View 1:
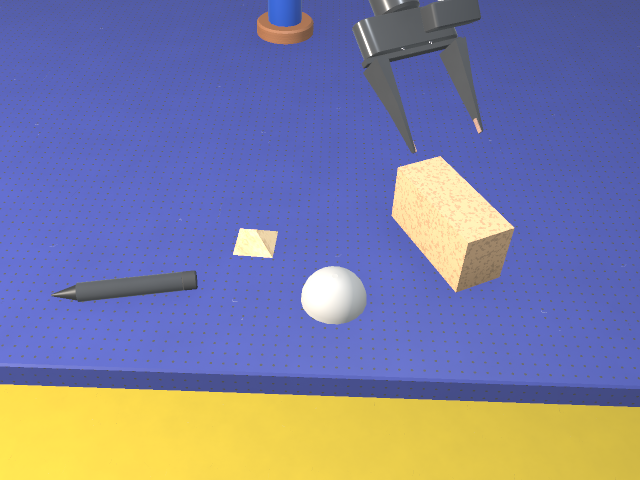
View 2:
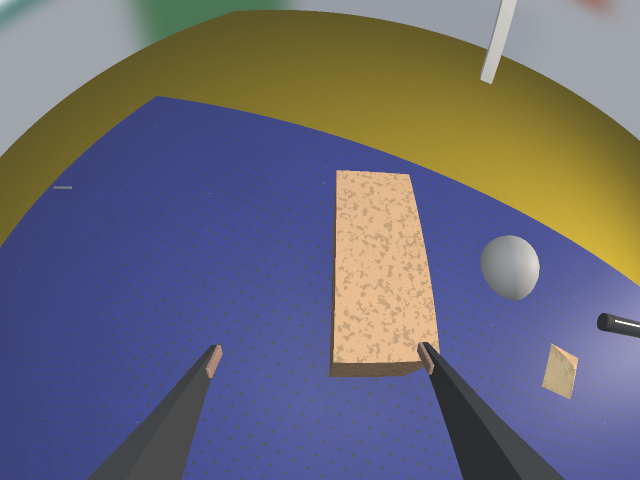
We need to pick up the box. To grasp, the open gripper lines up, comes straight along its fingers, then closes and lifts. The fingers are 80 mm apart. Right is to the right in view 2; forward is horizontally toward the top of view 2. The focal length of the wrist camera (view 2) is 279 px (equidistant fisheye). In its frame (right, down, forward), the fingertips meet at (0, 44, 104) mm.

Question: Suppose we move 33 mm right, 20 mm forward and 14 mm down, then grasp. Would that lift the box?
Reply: No
